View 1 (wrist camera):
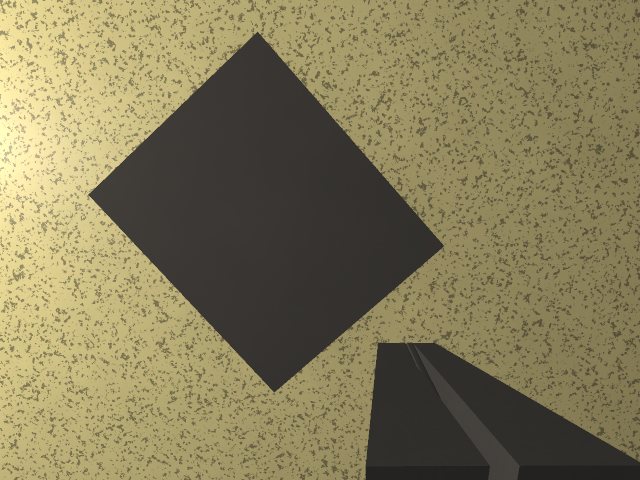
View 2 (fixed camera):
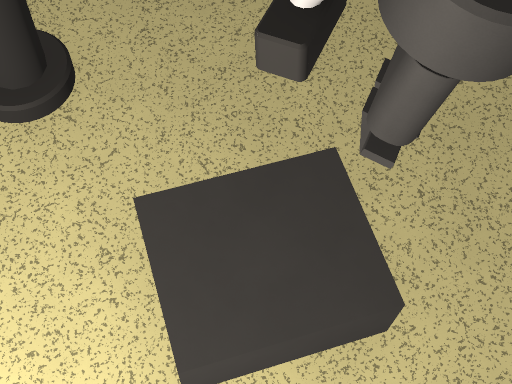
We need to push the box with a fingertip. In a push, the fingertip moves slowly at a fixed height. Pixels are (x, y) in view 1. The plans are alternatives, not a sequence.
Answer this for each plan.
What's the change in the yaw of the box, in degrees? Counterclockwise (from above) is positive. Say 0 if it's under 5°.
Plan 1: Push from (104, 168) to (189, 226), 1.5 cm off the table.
19
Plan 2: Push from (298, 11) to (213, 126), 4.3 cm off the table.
27
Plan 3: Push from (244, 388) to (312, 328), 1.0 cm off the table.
16
